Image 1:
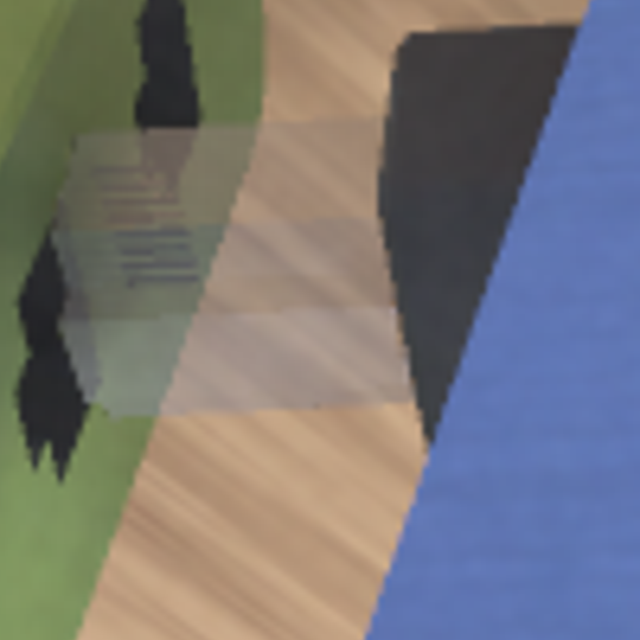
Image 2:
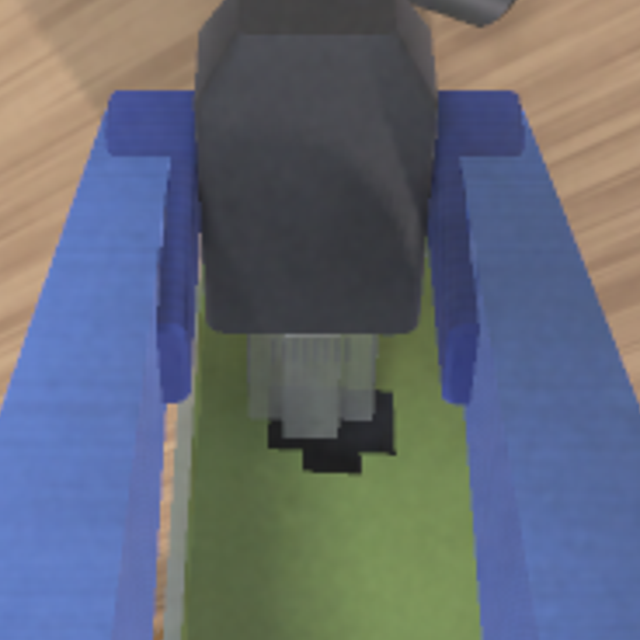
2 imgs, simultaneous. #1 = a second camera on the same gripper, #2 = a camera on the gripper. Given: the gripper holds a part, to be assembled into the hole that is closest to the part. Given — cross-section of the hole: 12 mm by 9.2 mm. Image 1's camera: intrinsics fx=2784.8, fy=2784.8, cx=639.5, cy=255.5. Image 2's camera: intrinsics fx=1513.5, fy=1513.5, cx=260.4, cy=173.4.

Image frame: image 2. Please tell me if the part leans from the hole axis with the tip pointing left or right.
right
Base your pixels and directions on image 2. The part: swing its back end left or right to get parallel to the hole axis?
right
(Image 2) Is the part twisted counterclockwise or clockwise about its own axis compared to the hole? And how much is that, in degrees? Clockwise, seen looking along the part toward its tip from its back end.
0°
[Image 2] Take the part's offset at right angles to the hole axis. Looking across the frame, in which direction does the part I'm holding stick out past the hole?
To the left.
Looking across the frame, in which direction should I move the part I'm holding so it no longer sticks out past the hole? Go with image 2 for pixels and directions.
To the right.
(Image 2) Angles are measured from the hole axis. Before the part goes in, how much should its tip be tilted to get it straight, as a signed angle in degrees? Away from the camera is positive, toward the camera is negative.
+6°
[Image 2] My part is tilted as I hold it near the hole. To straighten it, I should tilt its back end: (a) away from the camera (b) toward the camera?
b
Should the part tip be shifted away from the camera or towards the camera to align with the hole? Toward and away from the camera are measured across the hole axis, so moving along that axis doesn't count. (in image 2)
towards
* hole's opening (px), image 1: (61, 342)
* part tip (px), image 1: (87, 277)
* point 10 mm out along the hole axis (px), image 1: (275, 362)
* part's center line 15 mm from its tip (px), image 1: (414, 260)
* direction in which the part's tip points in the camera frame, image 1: [-1.00, 0.05, 0.07]
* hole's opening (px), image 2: (331, 419)
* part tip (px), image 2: (310, 393)
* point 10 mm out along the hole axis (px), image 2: (342, 362)
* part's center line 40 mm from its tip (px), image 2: (315, 68)
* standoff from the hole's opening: 0.9 mm
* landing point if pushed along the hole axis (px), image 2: (309, 398)
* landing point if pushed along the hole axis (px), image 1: (67, 276)
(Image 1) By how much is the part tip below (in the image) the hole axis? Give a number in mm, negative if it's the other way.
-3.0
